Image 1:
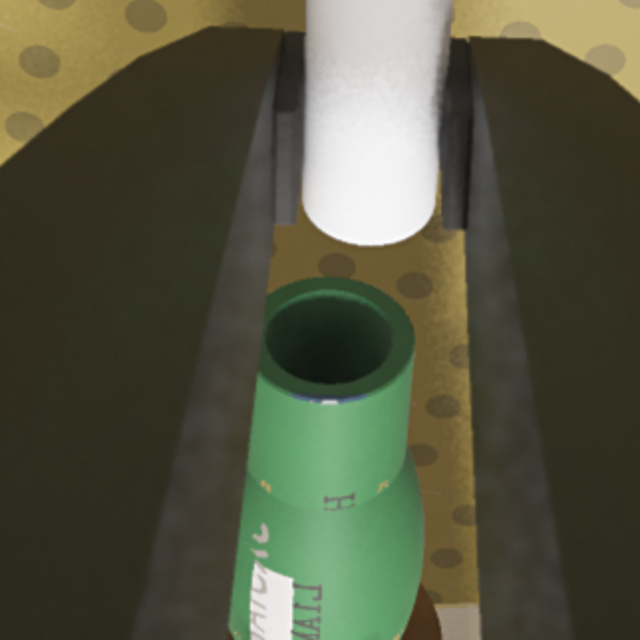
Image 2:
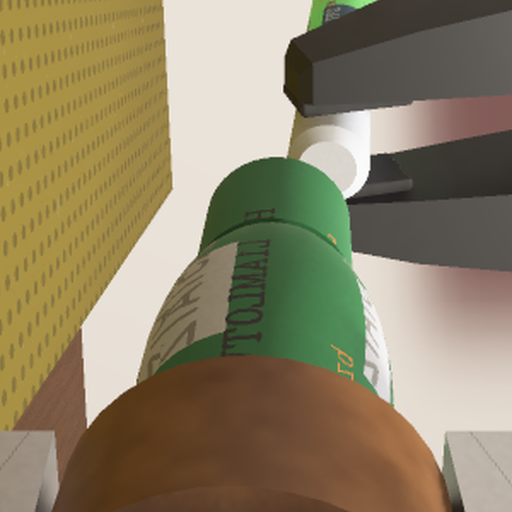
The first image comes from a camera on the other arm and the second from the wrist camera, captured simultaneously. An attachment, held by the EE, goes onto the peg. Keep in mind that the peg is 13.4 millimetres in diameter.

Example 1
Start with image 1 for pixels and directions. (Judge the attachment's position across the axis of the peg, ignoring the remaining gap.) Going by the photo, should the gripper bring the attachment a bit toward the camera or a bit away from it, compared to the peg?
A bit toward the camera, 6 mm.

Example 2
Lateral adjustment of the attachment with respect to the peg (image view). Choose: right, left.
Right

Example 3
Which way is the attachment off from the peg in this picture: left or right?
left

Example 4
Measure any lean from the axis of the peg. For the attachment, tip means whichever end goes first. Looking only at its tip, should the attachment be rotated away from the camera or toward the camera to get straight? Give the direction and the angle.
Toward the camera, 3°
